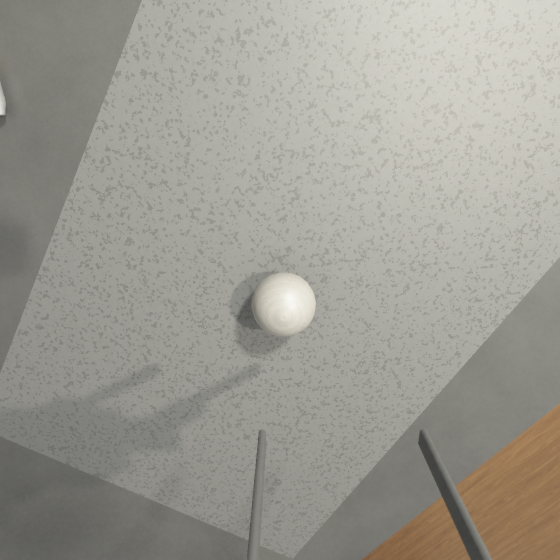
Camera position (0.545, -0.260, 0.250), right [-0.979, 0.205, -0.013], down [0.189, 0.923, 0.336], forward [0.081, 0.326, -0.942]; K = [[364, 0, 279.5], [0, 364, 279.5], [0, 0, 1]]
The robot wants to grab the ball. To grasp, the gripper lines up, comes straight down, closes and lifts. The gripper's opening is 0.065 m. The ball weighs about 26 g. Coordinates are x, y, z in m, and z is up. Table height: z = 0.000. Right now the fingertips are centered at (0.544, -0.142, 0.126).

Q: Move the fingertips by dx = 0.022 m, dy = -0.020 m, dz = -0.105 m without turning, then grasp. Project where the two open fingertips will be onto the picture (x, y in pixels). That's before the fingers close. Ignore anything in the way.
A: (235, 306) and (330, 305)

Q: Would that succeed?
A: Yes.

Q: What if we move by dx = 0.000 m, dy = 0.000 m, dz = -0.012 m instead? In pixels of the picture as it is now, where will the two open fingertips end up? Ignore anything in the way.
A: (267, 418) and (409, 417)

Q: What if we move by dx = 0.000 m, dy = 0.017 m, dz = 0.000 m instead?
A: (274, 467) and (421, 466)
